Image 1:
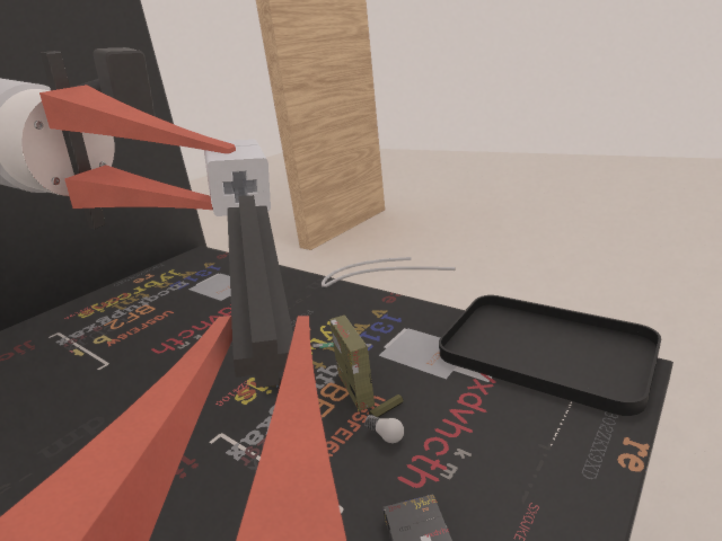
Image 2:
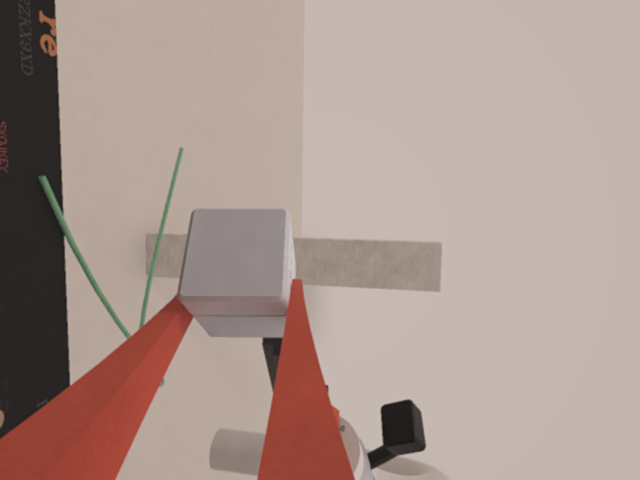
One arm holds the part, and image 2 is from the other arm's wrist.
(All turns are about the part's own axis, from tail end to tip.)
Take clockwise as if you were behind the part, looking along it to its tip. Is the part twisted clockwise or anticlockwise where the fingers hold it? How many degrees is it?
2.4° clockwise

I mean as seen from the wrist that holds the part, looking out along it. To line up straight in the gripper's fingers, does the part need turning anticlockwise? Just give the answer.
yes

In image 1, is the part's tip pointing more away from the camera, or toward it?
away

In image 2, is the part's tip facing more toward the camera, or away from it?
toward
